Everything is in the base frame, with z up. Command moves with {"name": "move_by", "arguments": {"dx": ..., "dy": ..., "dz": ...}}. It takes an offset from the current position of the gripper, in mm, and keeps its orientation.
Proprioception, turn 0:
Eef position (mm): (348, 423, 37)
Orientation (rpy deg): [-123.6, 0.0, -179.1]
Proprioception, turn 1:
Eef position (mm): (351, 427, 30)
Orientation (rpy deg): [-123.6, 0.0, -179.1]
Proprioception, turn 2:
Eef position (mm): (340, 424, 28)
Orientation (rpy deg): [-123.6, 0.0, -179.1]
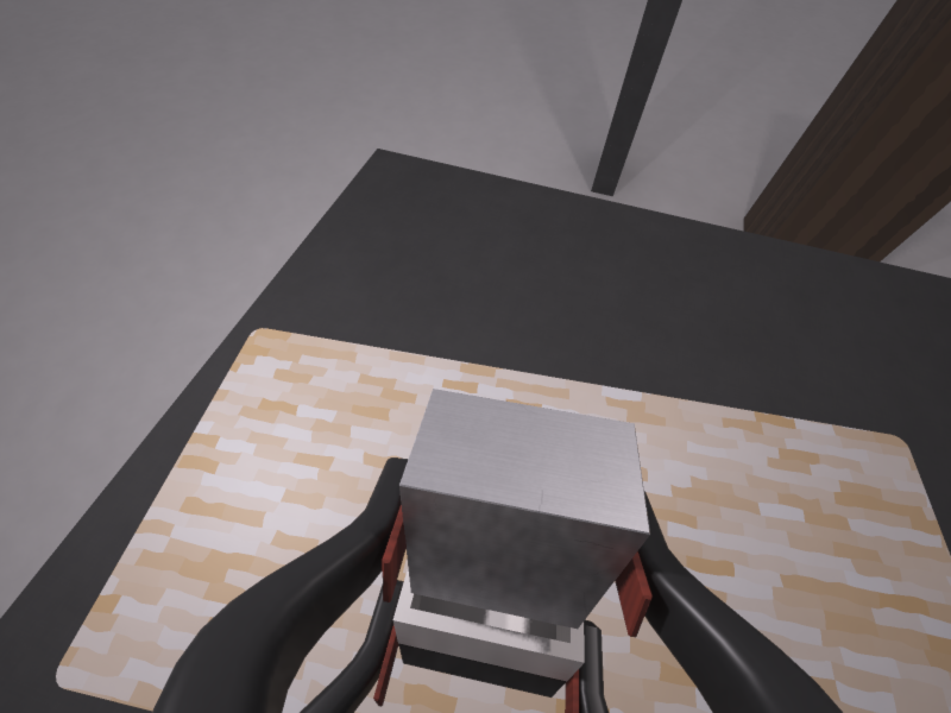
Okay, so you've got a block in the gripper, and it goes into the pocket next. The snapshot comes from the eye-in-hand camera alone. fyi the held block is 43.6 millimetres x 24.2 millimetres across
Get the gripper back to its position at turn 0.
{"name": "move_by", "arguments": {"dx": 8, "dy": -1, "dz": 9}}

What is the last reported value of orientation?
[-123.6, 0.0, -179.1]

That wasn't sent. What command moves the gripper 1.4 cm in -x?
{"name": "move_by", "arguments": {"dx": -14, "dy": 0, "dz": 0}}
